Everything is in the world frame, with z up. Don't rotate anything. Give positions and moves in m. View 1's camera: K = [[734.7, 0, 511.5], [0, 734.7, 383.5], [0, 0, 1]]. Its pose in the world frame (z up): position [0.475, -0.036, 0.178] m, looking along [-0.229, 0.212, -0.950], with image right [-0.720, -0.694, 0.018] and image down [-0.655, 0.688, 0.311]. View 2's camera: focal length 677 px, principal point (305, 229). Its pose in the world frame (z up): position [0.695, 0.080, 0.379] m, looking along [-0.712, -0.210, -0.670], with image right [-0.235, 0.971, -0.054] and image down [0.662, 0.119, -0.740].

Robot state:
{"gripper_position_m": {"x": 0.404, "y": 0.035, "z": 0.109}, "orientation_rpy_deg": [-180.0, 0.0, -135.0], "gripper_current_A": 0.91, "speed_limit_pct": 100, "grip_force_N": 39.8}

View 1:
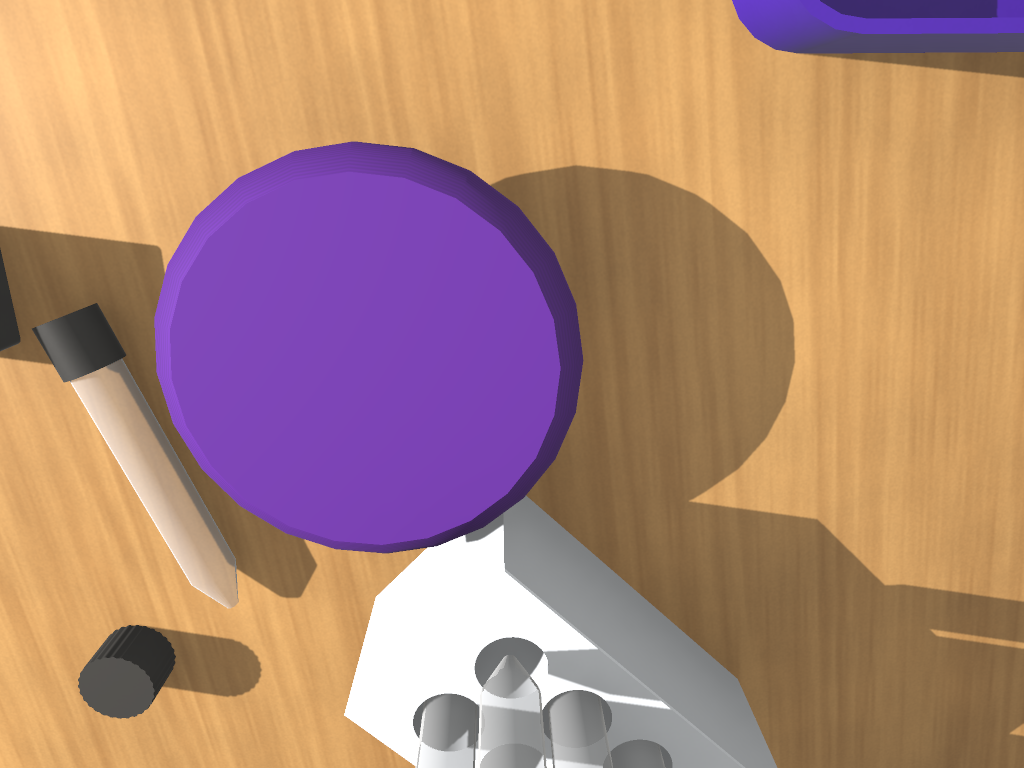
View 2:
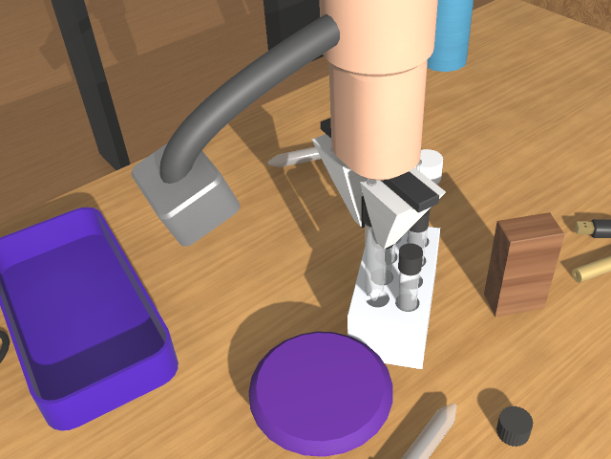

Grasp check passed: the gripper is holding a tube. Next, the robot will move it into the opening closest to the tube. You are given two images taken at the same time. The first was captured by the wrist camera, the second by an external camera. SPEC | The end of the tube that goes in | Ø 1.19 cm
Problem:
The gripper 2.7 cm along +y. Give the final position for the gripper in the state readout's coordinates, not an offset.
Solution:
{"x": 0.404, "y": 0.062, "z": 0.109}
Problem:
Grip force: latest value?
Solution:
39.8 N
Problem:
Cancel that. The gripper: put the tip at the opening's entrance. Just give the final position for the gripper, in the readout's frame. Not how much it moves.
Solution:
{"x": 0.402, "y": 0.037, "z": 0.108}
